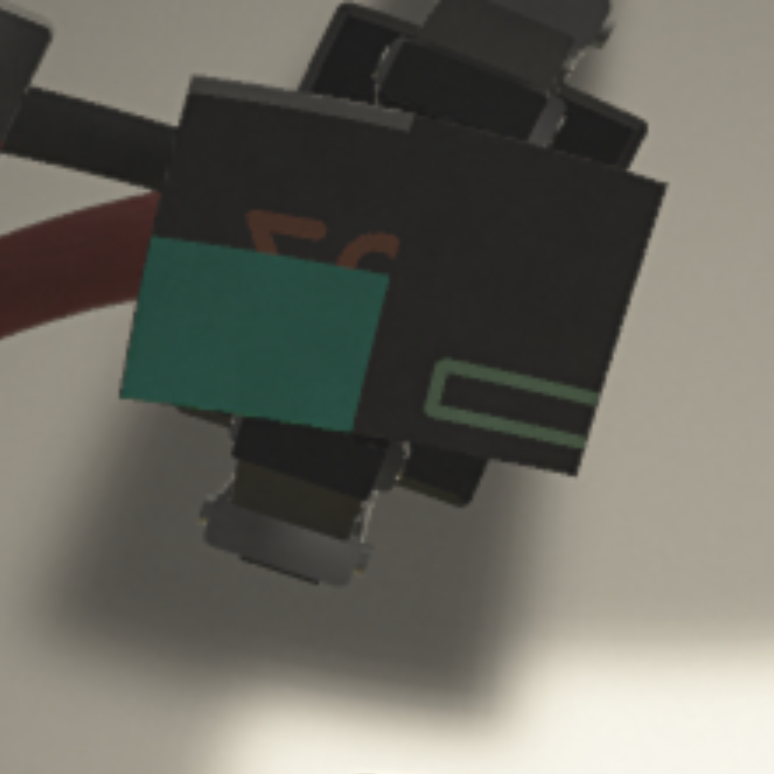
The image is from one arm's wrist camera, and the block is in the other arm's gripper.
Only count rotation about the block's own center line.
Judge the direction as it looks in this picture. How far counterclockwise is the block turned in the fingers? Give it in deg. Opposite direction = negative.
8
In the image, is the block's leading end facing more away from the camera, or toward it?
Toward
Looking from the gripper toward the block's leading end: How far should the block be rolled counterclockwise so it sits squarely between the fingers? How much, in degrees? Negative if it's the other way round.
8
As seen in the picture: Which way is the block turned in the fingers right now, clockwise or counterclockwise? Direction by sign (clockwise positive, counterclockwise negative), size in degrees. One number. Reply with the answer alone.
-8
